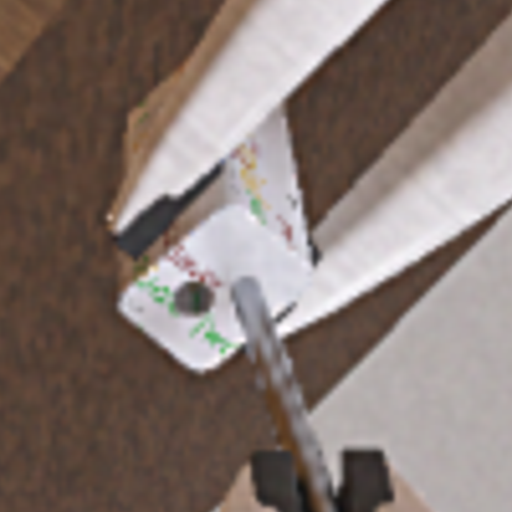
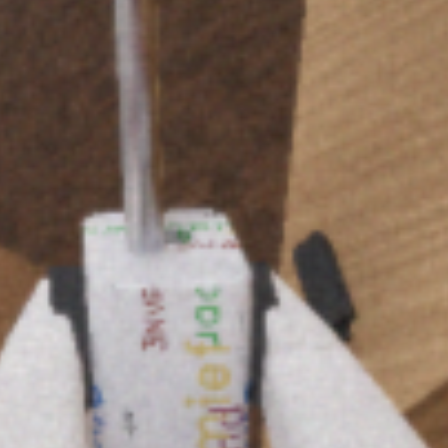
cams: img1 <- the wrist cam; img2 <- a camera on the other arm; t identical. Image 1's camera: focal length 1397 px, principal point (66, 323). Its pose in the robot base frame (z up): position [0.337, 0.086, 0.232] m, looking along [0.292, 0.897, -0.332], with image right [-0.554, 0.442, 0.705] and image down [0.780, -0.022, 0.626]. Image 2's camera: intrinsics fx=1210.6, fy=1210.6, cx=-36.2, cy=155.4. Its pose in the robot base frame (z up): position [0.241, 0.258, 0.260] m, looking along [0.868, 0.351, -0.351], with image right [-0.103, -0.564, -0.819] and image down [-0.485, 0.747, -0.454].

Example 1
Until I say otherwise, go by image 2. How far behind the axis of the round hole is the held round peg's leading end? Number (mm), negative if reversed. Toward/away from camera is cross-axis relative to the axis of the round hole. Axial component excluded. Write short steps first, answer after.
Image 2: tip at (145, 247), round hole at (170, 235)
Image 1: tip at (245, 290), round hole at (193, 299)
Let g be the gap along the axis, d the offset away from image 2's camera, and s the offset to the right in image 2
s ≈ -3.7 mm
In image 2 it looks -1.7 mm out along the axis: 0.93 g + 0.36 d = -1.7
In image 1 it looks 9.0 mm across the axis (right is positive): -0.79 d - 0.61 s = 9.0
Solving: g = 1.5 mm, d = -8.5 mm
=> -8.5

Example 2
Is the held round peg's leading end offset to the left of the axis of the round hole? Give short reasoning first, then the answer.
Tip at (145, 247), round hole at (170, 235)
Gap along the axis ≈ 1.5 mm
Pushed straight in, it lands at (145, 256)
Its miss has a component of 25.3 px to the left
Scale that way ≈ 6.8 px/mm
Offset = 25.3 / 6.8 = 3.7 mm
=> yes

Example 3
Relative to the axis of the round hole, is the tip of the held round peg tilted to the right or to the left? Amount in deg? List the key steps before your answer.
Tip at (145, 247)
30 mm back along its center line: (137, 52)
If it were straight, that would be at (143, 44)
The difference has a component of 5.4 px to the left
At about 7.38 px/mm, that's 5.4 / 7.38 = 0.7 mm
Its rear end leans asin(0.7 / 30) = 1° that way, so its tip points to the right
=> right, 1°

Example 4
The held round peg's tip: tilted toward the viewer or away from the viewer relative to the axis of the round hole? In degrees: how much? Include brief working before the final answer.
If it were straight, the held round peg would be seen about 68° from end-on
It's seen about 61° from end-on
Its rear end leans 68 - 61 = 7° toward the viewer, so its tip points away from the viewer
=> away, 7°
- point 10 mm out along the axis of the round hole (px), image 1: (194, 330)
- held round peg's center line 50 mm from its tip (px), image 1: (303, 458)
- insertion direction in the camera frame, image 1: [0.06, -0.55, 0.84]
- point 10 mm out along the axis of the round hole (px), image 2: (170, 173)
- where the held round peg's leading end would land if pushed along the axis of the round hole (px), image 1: (245, 286)
